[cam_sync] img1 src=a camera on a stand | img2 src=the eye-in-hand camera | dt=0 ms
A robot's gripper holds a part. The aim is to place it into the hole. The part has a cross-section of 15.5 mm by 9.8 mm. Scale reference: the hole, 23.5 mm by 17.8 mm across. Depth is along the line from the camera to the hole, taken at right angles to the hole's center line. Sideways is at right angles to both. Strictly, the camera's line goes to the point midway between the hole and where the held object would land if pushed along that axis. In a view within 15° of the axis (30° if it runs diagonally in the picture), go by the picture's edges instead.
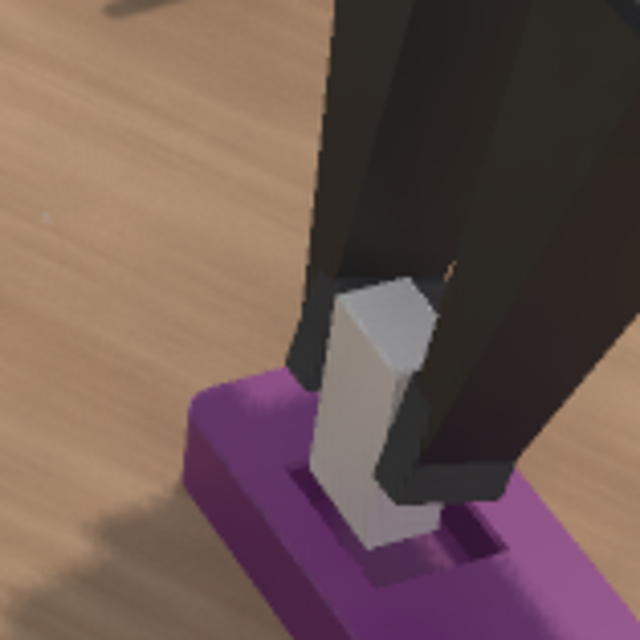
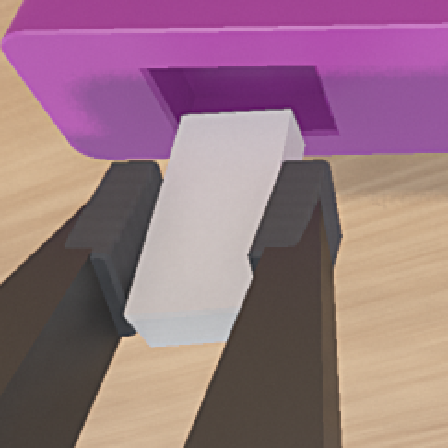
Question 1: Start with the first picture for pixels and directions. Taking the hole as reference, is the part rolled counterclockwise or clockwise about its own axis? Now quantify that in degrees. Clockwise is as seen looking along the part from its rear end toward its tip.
0.0°

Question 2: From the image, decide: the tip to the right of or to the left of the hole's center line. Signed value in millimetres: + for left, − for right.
2.9

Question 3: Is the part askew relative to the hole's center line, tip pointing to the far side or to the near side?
far side

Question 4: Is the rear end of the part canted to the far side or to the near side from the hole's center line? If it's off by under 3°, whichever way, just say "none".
none

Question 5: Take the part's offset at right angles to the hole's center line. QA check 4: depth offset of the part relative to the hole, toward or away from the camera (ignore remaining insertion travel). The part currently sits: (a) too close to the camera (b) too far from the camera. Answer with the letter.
a
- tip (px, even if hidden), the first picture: (372, 501)
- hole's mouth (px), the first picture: (395, 507)
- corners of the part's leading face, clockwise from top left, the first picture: (313, 472), (376, 455), (430, 531), (367, 548)
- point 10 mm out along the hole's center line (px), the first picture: (404, 445)
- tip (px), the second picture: (246, 127)
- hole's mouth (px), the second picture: (244, 103)
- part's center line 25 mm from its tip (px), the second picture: (206, 300)
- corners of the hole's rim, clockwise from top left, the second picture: (144, 70), (312, 67), (335, 133), (182, 136)
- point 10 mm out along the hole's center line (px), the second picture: (226, 166)
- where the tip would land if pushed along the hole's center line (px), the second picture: (249, 116)
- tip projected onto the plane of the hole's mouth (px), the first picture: (370, 513)
